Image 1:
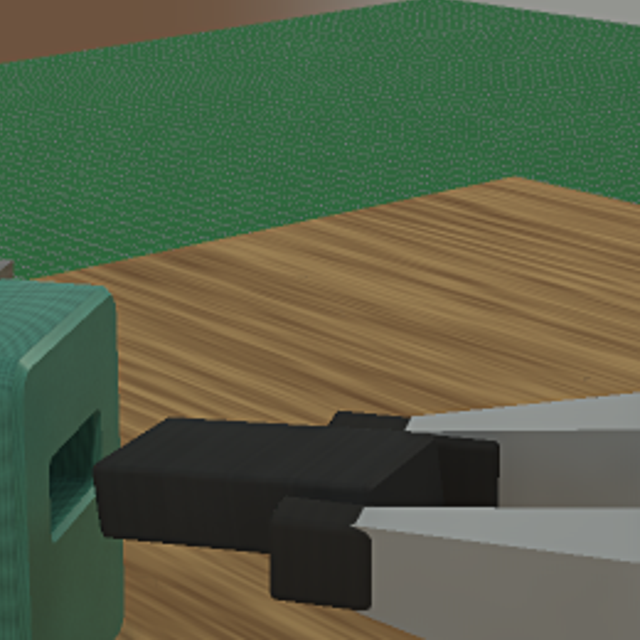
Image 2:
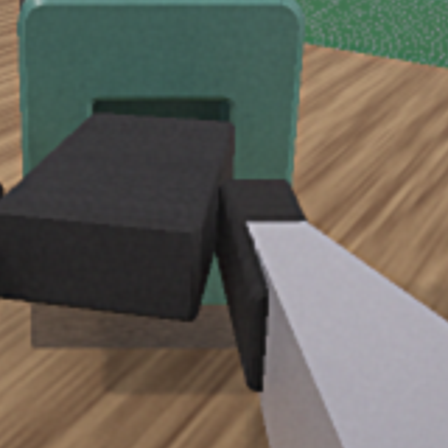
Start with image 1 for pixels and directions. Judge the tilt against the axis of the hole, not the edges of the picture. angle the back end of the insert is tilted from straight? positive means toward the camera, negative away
+15°

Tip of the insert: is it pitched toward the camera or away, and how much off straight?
Away, 15°

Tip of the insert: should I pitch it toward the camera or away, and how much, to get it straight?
Toward, 15°

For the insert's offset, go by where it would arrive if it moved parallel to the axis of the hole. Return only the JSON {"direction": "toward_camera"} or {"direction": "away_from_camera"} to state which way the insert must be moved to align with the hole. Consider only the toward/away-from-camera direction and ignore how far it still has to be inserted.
{"direction": "away_from_camera"}

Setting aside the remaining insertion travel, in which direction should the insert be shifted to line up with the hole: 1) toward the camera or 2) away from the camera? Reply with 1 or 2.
2

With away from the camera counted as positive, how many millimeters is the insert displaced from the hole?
-0.9 mm

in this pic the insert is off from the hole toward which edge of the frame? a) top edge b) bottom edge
a

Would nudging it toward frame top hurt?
Yes
